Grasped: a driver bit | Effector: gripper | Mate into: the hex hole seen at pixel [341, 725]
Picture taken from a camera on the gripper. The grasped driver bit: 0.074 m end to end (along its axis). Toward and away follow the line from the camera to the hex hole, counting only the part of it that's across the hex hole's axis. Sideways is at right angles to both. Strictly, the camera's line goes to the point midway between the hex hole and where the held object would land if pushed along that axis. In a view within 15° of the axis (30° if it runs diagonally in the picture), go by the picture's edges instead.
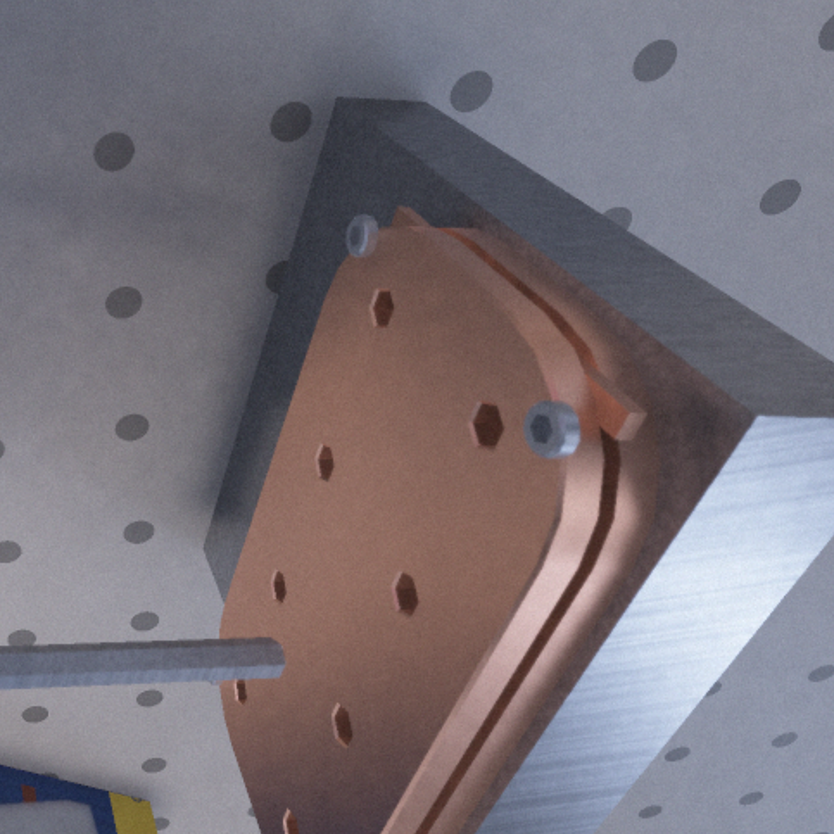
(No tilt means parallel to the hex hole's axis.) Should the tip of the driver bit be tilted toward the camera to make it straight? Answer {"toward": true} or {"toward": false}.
{"toward": true}

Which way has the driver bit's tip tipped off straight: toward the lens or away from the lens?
Away from the lens, by 6°.

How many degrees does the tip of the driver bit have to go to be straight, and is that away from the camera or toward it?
6°, toward the camera

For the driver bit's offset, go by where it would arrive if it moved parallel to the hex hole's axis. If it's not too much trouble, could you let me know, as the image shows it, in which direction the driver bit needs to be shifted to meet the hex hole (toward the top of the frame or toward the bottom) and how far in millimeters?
Toward the bottom of the frame, 8 mm

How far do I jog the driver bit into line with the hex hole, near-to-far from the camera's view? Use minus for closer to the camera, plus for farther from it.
+16 mm

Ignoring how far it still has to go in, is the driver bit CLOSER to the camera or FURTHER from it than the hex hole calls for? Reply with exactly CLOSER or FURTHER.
CLOSER

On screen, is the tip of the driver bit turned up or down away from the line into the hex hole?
up
